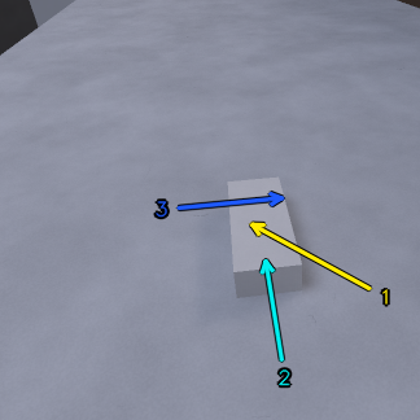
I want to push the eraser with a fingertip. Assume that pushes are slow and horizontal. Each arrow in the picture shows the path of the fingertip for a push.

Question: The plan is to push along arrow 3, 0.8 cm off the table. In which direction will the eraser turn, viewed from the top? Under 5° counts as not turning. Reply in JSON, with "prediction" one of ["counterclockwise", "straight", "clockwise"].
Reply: {"prediction": "clockwise"}
